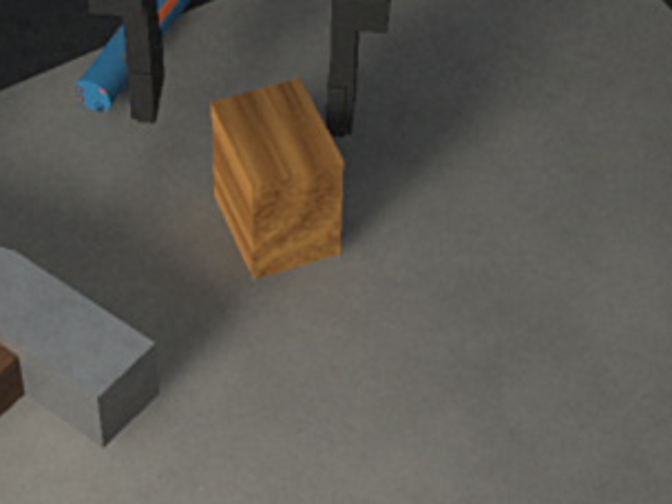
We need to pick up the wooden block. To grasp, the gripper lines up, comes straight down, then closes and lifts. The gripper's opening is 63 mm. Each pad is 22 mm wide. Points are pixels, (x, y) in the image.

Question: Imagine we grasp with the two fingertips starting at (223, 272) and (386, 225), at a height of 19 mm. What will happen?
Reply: It's held firmly, and lifts cleanly.
